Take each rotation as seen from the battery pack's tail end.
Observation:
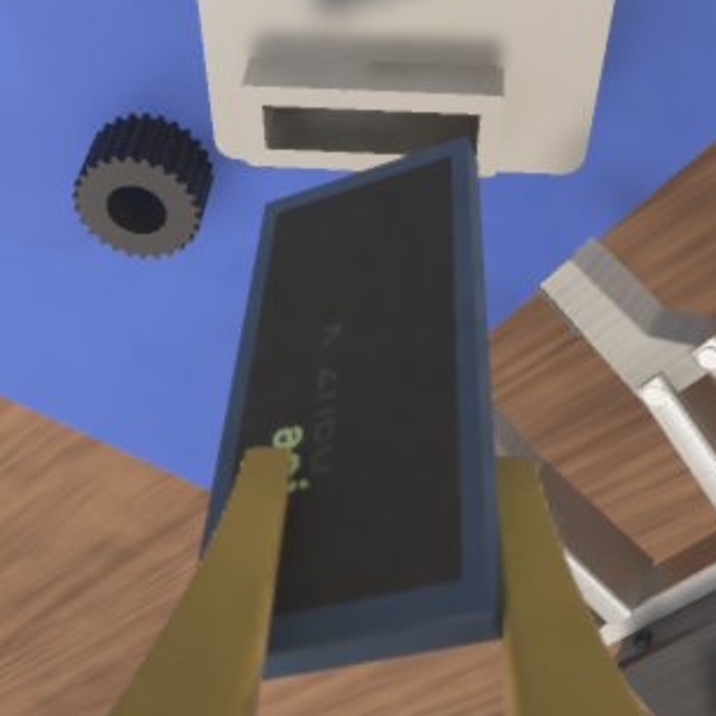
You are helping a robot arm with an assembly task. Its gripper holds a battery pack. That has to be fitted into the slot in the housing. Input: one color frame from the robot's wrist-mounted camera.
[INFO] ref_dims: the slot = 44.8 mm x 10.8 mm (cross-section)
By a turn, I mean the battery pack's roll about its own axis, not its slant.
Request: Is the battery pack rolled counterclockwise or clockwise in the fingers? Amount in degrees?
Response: 23 degrees counterclockwise
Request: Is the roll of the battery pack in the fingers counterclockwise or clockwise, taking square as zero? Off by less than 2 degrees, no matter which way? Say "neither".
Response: Counterclockwise
